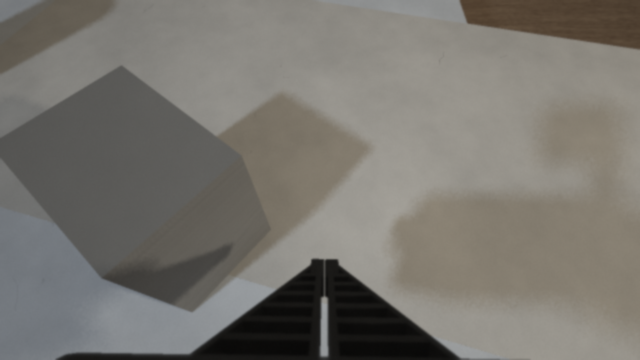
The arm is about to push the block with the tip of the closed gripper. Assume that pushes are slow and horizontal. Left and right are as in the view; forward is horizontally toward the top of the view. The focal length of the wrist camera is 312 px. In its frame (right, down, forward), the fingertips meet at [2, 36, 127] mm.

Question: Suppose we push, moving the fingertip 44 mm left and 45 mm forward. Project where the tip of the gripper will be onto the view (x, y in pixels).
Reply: [232, 174]

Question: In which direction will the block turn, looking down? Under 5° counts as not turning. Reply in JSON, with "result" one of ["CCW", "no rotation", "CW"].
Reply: {"result": "CCW"}

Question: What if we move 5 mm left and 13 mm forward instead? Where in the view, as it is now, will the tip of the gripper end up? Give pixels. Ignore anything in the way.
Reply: [313, 238]
